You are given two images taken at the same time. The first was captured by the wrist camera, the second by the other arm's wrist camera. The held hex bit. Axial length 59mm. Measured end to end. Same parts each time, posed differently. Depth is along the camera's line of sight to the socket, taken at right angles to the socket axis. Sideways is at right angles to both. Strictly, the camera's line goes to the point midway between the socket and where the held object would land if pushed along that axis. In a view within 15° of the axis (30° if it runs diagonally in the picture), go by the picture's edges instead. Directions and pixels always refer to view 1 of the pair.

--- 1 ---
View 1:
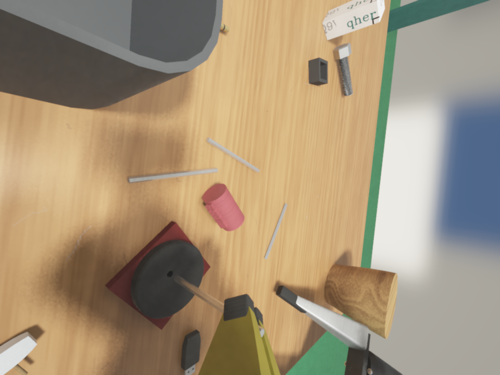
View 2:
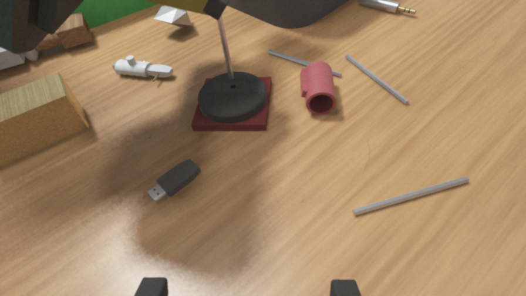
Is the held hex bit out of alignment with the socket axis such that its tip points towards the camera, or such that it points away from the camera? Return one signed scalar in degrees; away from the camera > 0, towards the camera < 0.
0

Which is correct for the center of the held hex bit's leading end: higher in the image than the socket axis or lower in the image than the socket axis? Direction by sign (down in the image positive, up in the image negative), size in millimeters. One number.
0

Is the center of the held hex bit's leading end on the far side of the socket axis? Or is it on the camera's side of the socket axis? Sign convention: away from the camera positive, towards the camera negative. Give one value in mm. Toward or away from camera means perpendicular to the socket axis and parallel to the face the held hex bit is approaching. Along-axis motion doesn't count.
0
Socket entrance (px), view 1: x=170, y=274
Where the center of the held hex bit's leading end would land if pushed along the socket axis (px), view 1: x=170, y=274

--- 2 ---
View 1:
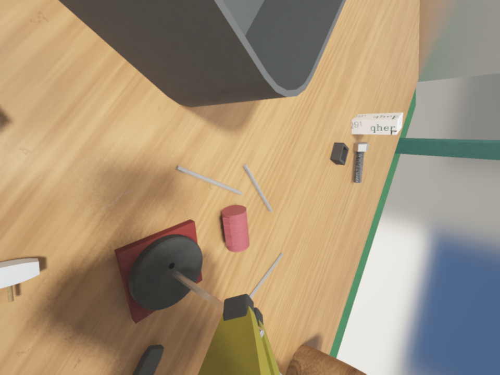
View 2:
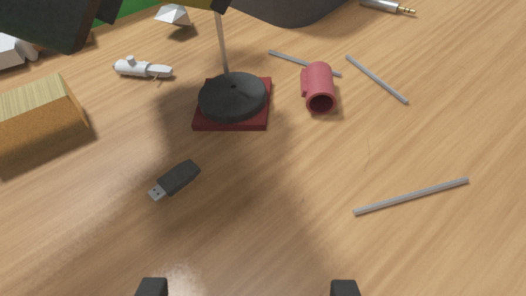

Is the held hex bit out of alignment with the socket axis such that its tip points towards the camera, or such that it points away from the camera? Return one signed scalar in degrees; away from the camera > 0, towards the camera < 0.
0

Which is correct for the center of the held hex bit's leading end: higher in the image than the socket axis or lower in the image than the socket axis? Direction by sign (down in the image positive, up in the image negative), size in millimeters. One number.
+2

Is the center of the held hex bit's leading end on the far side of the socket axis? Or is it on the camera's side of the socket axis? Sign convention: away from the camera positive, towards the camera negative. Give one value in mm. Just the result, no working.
-1
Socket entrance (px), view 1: x=171, y=265
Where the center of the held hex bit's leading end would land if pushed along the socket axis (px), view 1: x=167, y=267

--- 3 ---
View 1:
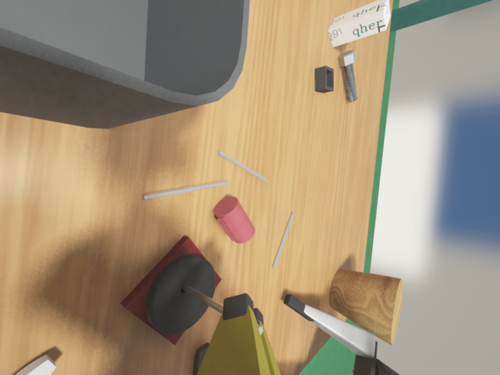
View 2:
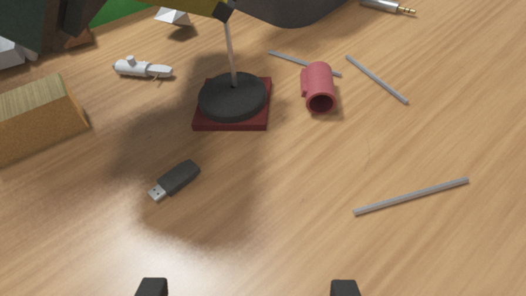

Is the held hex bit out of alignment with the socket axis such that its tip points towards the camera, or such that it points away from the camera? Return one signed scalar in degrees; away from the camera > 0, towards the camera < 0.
+10

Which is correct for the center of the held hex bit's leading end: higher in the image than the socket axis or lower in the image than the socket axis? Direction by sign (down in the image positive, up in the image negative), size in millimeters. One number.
-1
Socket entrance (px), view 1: x=183, y=289
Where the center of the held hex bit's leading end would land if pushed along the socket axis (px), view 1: x=185, y=287

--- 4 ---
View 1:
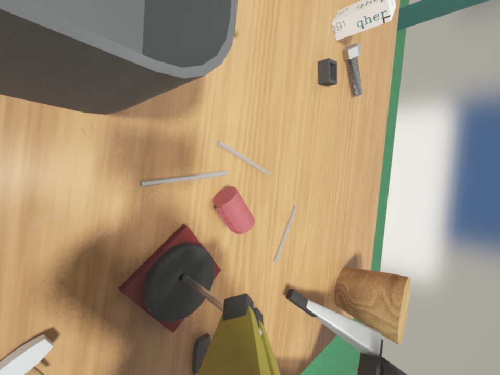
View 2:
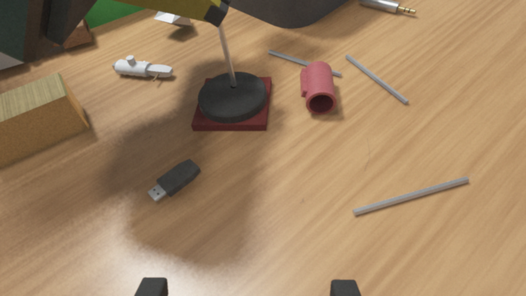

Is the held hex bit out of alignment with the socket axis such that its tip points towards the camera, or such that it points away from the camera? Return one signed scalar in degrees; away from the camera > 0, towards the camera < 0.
+4

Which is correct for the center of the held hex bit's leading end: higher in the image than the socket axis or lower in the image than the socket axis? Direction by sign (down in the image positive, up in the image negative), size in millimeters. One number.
-1

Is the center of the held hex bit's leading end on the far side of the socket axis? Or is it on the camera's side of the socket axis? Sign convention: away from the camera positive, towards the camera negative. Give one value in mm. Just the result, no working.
+1
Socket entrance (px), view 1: x=181, y=277
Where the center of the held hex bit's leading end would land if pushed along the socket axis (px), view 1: x=183, y=276

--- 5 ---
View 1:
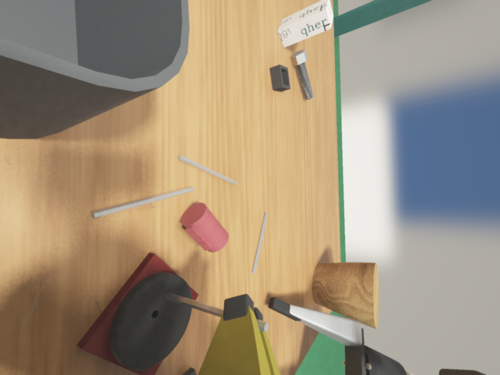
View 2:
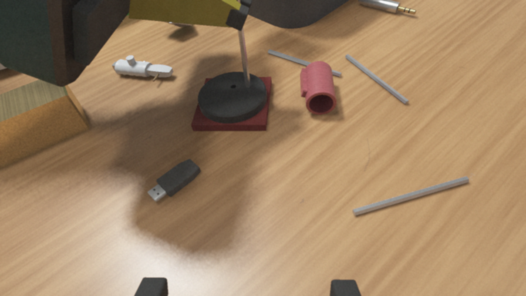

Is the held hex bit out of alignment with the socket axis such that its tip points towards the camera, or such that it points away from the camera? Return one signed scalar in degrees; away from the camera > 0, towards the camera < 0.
+1

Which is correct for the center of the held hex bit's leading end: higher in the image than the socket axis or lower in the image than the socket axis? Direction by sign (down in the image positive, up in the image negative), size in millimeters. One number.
-9

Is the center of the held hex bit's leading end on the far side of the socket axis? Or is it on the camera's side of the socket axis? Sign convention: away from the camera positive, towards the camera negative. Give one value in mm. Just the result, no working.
+2
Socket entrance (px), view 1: x=155, y=314
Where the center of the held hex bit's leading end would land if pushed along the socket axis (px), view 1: x=167, y=295
